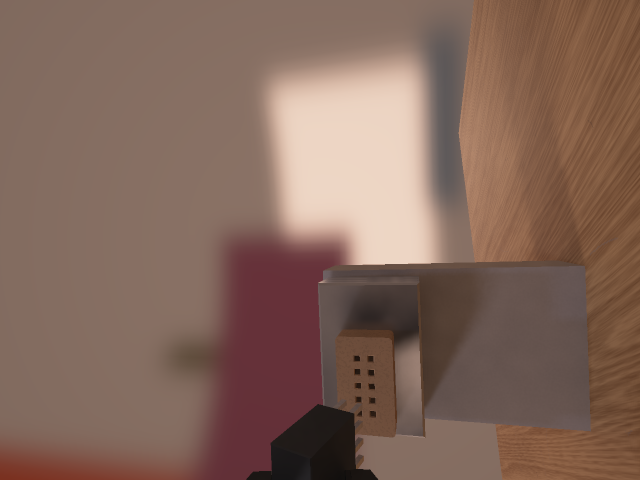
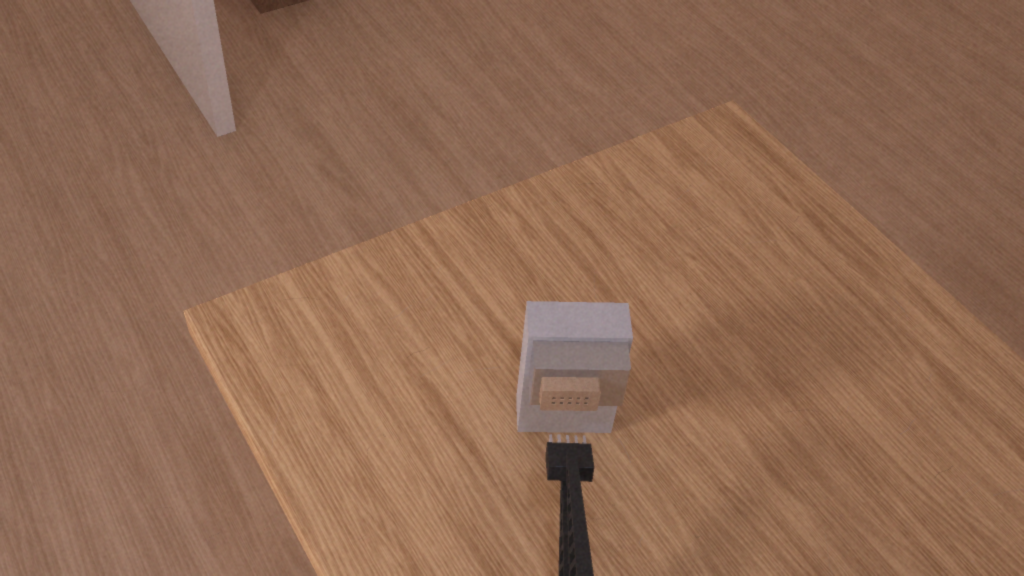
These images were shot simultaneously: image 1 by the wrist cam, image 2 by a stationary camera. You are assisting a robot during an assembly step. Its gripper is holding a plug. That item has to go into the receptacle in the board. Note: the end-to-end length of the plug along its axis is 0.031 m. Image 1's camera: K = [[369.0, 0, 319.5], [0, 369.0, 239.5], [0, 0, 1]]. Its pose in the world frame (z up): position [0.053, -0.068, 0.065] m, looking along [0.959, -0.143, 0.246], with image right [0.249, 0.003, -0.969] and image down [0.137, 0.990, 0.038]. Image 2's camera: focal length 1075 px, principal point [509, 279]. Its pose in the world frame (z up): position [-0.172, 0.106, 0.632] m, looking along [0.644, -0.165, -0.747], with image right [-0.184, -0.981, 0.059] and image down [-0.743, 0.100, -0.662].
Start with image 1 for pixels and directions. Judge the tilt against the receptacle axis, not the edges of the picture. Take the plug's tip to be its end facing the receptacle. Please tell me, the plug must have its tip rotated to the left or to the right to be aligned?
To the left.
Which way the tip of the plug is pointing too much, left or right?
It points too much to the right.
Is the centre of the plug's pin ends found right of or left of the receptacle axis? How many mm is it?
right, 1.1 mm
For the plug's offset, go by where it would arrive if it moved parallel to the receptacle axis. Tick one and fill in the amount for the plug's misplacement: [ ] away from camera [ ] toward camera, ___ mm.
Away from camera, 3.7 mm
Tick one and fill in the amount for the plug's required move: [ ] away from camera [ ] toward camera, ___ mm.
Toward camera, 3.7 mm
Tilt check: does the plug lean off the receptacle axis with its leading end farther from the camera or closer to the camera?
closer
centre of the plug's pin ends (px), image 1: [353, 438]
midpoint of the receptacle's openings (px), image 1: [364, 386]
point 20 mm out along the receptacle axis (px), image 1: [356, 412]
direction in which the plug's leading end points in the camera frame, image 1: [0.51, -0.04, 0.86]
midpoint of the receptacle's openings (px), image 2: [570, 401]
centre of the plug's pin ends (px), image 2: [566, 439]
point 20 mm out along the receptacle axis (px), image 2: [572, 428]
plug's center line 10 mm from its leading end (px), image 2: [568, 450]
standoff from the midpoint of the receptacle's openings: 28.1 mm
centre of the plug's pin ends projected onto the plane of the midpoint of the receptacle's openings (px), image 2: [564, 400]
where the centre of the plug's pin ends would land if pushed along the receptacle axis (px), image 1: [365, 396]
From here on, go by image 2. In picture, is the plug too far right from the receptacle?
No
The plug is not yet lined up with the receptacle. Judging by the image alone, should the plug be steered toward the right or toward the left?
Toward the right
